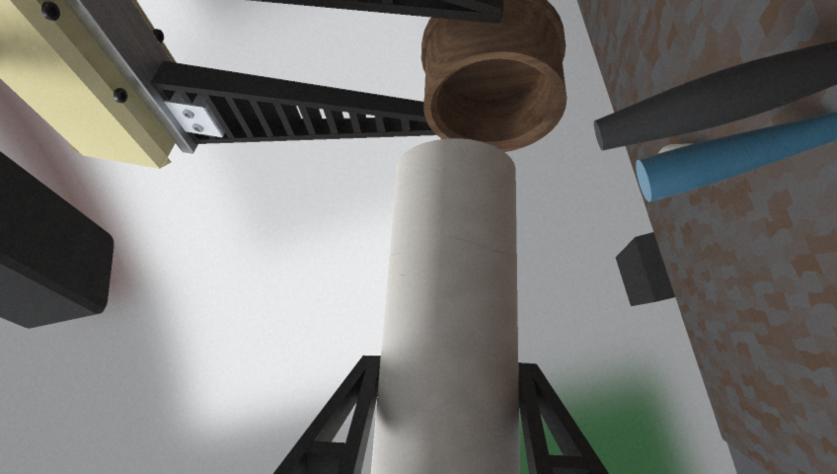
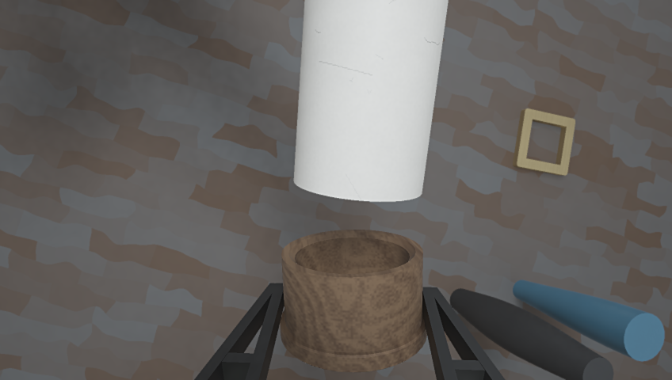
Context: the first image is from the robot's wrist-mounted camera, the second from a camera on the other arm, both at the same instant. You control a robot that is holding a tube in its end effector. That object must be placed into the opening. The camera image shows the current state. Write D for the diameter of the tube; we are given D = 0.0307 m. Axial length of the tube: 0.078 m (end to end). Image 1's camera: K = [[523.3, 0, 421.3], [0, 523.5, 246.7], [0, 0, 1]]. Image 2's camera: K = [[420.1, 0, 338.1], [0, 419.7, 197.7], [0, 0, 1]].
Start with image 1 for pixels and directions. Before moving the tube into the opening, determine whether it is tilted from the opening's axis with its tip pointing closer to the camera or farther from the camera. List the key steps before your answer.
Tip at (455, 172)
50 mm back along its center line: (448, 367)
If it were straight, that would be at (453, 361)
The difference has a component of 7.3 px farther from the camera
At about 1.32 px/mm, that's 7.3 / 1.32 = 5.5 mm
Its rear end leans asin(5.5 / 50) = 6° that way, so its tip points closer to the camera
Answer: closer
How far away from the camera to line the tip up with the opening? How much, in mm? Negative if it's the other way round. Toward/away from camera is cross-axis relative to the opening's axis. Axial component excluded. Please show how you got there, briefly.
Image 1: tip at (455, 172), opening at (494, 108)
Image 2: tip at (357, 184), opening at (351, 249)
Let g be the gap along the axis, d the offset away from image 1's camera, and s the offset to the right in image 1
s ≈ -10.4 mm
In image 1 it looks 15.2 mm out along the axis: 0.73 g + 0.68 d + 0.03 s = 15.2
In image 2 it looks 1.7 mm across the axis (right is positive): 1.0 d - 0.02 s = 1.7
Solving: g = 19.9 mm, d = 1.5 mm
Answer: -1.5
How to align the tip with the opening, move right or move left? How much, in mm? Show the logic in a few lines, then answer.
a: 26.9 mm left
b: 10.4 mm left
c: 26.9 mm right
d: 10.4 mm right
Tip at (455, 172), opening at (494, 108)
Gap along the axis ≈ 20.0 mm
Pushed straight in, it lands at (456, 113)
Its miss has a component of 37.9 px left
Scale that way ≈ 3.66 px/mm
Offset = 37.9 / 3.66 = 10.4 mm
Answer: d
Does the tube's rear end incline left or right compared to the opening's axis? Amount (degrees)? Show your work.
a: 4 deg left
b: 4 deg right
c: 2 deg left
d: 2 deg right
Tip at (455, 172)
50 mm back along its center line: (448, 367)
If it were straight, that would be at (453, 361)
The difference has a component of 6.5 px left
At about 4.58 px/mm, that's 6.5 / 4.58 = 1.4 mm
Its rear end leans asin(1.4 / 50) = 2° that way, so its tip points right
Answer: c
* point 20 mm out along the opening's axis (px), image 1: (496, 167)
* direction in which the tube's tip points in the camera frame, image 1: [0.06, -0.93, 0.38]
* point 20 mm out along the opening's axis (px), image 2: (350, 177)
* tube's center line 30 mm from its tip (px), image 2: (370, 54)
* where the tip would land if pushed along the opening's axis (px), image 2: (358, 263)
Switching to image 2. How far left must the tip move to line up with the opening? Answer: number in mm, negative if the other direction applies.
+1.8
